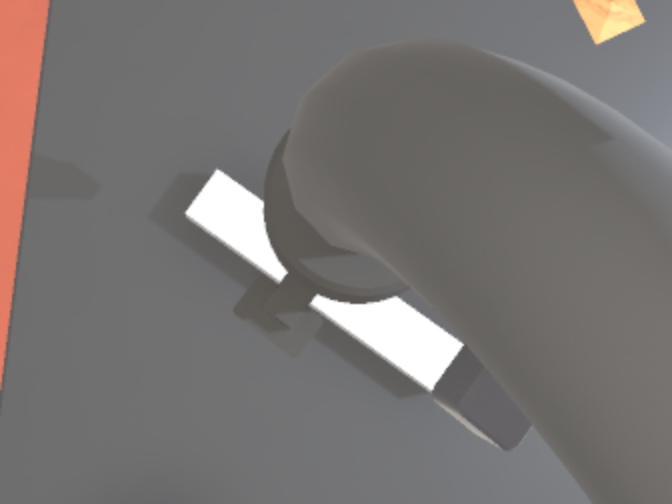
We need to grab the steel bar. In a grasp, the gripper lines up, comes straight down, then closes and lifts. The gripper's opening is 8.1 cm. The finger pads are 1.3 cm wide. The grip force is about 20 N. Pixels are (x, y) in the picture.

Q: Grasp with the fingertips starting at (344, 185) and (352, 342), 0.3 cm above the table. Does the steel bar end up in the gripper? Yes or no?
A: No
